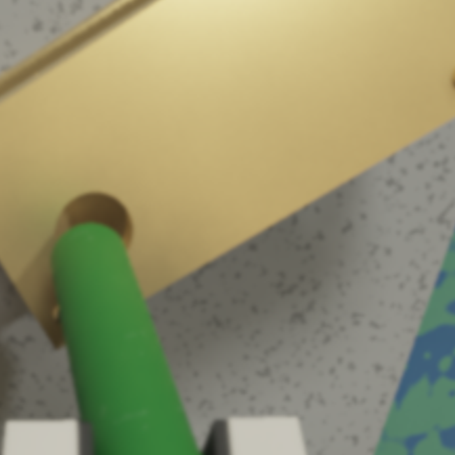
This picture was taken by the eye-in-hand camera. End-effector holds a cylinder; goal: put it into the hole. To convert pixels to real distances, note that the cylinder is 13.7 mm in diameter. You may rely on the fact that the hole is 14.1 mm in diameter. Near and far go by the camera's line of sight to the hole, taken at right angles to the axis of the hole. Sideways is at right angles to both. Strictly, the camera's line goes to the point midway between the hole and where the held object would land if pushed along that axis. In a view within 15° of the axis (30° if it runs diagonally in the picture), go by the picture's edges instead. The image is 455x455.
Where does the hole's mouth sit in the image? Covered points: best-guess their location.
(94, 232)

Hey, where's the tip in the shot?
(88, 261)

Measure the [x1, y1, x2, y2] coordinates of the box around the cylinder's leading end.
[50, 223, 127, 296]

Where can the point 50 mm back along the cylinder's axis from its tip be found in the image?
(130, 410)

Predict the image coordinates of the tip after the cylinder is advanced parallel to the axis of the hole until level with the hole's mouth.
(85, 255)

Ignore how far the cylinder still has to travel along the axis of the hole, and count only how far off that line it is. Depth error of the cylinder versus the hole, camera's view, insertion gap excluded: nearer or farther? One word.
farther

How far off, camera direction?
3 mm too far from the camera.

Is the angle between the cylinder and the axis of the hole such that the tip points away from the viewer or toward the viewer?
toward

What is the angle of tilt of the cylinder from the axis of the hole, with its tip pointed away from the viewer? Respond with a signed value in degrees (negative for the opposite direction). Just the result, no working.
-6

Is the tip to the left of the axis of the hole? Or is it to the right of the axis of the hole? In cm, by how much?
left, 0.3 cm

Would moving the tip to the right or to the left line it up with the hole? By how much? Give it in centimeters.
right, 0.3 cm

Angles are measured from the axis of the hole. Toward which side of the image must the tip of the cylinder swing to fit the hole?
Left

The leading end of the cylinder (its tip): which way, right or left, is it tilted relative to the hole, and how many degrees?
Right, 4°
